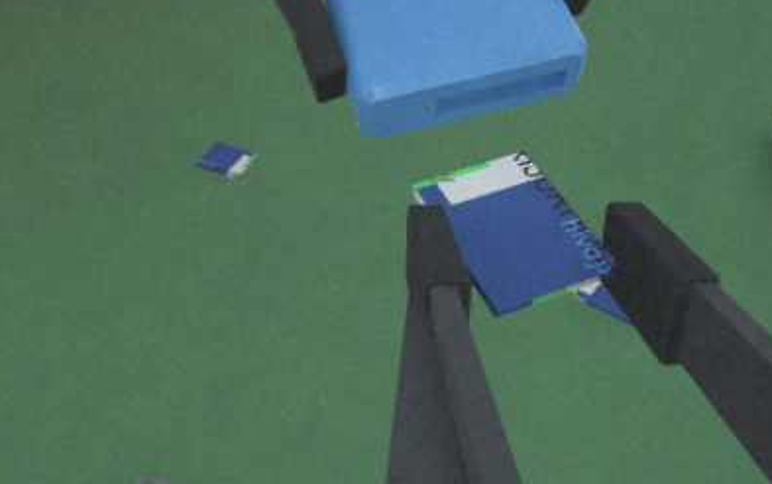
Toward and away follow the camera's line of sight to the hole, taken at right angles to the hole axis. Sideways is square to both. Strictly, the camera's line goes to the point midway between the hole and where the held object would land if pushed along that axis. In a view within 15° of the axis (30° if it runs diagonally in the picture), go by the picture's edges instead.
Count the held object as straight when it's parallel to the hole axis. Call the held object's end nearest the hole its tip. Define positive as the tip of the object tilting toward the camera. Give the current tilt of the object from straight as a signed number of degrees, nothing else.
-5

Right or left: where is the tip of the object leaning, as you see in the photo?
left

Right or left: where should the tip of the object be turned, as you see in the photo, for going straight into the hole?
right

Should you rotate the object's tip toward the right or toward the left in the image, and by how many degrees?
Toward the right, 12°

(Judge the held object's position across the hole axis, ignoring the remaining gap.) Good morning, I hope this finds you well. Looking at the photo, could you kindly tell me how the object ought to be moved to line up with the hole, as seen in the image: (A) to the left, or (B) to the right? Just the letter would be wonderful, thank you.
B

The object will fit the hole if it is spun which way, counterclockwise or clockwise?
counterclockwise
